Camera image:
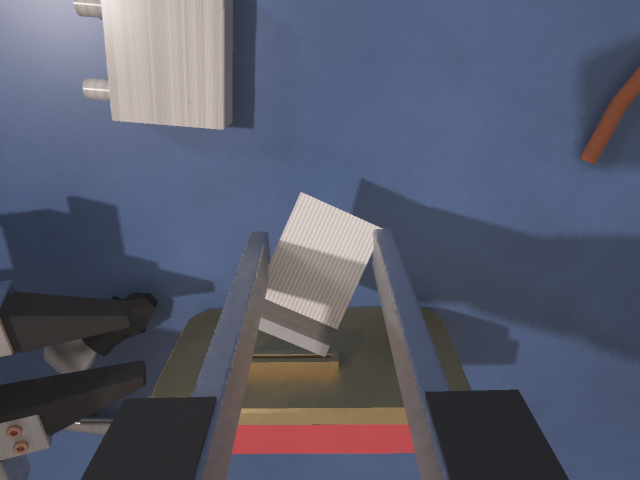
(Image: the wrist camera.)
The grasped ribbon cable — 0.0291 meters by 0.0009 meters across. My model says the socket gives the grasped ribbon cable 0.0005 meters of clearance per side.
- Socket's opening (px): (290, 356)
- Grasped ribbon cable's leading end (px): (284, 339)
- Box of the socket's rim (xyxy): [249, 354, 331, 358]
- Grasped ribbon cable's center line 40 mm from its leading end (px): (334, 227)
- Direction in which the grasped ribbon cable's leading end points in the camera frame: [-0.41, 0.91, 0.05]
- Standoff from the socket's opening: 16.4 mm
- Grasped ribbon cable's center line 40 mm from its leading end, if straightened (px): (277, 225)
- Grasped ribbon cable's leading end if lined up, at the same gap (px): (288, 318)
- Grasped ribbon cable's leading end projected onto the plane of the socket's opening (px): (286, 380)
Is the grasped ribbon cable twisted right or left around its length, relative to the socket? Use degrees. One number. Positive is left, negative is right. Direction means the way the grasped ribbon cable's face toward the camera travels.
-0.8
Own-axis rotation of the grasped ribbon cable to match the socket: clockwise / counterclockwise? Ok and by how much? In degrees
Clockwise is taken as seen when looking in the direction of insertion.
Clockwise, 0.8 degrees
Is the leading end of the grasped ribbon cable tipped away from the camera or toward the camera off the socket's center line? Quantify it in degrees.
Toward, 17.8 degrees
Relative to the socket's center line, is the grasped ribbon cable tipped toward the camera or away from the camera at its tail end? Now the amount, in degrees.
Away, 17.8 degrees
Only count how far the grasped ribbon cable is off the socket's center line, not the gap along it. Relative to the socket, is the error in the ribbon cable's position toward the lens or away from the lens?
Toward the lens
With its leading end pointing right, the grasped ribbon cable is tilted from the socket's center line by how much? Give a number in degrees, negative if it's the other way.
-27.1
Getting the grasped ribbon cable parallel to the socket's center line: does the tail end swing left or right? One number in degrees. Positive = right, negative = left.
-27.1
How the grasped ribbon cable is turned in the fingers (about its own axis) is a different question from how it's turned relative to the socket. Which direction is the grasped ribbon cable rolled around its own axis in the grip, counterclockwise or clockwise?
Counterclockwise
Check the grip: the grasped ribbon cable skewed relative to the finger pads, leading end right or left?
Left
